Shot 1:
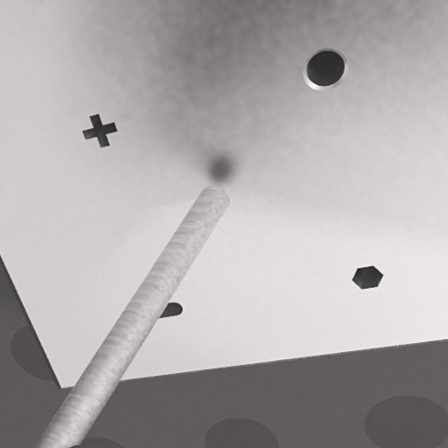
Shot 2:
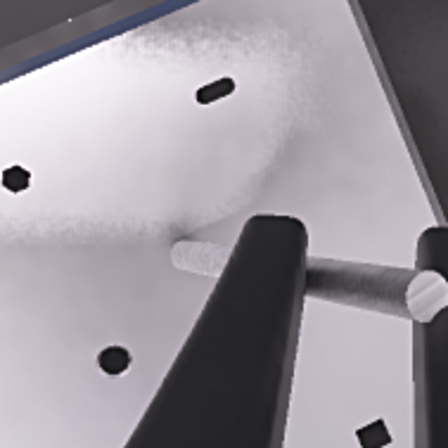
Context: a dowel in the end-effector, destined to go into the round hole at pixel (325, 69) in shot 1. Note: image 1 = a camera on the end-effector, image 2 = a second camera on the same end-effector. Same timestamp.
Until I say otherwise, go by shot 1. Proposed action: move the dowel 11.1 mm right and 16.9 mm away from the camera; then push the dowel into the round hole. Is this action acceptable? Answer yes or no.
No. That move goes the wrong way. Swing the dowel's back end 16° right and 15° toward the camera, pivoting on its tip. Move the dowel 11.1 mm right and 16.9 mm toward the camera. Then push it straight in.
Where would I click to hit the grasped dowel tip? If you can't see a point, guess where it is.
[215, 198]
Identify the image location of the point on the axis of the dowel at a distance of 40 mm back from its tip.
[73, 420]
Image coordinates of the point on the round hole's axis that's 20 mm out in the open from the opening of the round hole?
[322, 138]
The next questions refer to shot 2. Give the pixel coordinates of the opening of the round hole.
[114, 362]
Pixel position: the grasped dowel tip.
[184, 254]
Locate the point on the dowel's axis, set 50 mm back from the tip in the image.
[338, 281]
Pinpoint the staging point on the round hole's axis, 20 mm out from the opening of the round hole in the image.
[110, 430]
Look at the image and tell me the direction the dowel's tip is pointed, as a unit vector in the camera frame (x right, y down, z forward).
[-0.47, 0.07, 0.88]
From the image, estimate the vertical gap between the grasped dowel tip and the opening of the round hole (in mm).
4.0 mm
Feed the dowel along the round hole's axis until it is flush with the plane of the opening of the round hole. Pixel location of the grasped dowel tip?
[183, 245]
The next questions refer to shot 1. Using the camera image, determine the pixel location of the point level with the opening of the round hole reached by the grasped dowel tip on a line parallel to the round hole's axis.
[218, 184]
